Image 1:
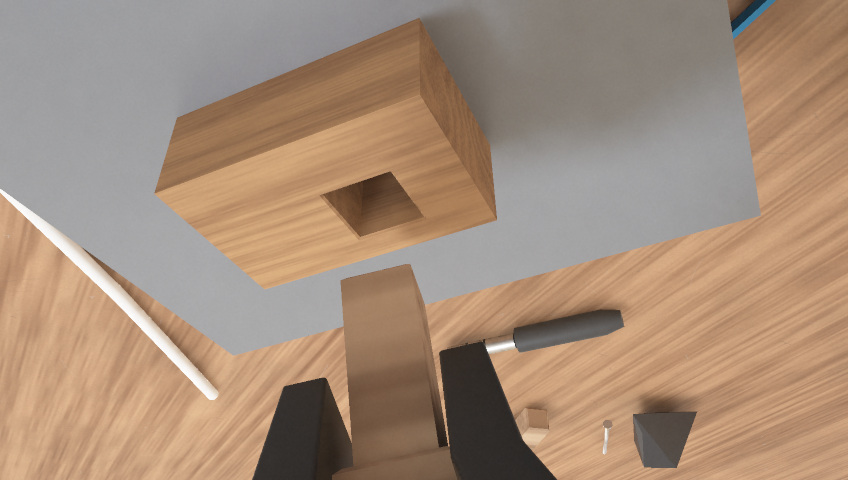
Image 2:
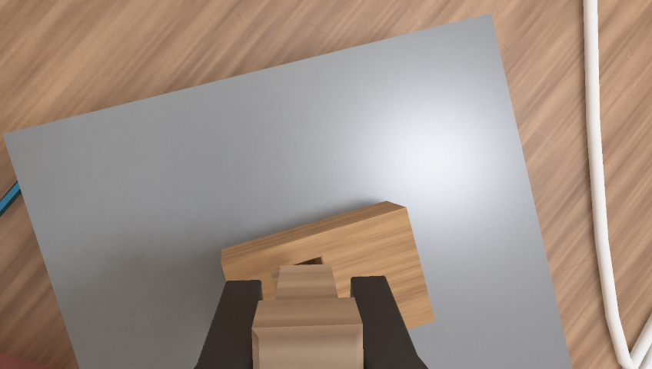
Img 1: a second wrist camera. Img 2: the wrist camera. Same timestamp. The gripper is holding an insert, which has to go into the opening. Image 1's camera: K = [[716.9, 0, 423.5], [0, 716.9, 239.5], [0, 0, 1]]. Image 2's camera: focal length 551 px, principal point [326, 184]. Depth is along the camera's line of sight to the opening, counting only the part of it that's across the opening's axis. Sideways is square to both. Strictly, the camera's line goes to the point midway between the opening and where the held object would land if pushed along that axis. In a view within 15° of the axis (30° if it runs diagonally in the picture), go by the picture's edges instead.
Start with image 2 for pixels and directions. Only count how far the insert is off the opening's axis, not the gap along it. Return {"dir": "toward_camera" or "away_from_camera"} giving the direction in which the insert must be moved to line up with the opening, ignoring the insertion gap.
{"dir": "away_from_camera"}
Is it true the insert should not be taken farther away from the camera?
No
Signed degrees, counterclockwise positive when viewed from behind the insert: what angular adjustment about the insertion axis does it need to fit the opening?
+13.7
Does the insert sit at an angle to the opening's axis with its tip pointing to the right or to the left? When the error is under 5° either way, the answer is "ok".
right
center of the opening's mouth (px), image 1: [374, 207]
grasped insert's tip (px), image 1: [383, 288]
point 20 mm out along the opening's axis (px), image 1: [369, 309]
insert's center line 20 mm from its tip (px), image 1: [397, 401]
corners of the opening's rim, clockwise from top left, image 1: [322, 196], [390, 173], [424, 218], [359, 238]
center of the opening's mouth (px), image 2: [303, 288]
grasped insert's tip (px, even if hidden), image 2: [306, 288]
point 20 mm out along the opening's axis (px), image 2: [315, 311]
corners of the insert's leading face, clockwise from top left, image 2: [284, 268], [327, 266], [328, 308], [285, 310]
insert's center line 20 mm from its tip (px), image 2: [307, 319]
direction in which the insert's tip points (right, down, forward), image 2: [-0.04, -0.10, 0.99]
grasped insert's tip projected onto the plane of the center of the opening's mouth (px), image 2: [298, 274]
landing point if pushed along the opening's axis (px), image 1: [385, 220]
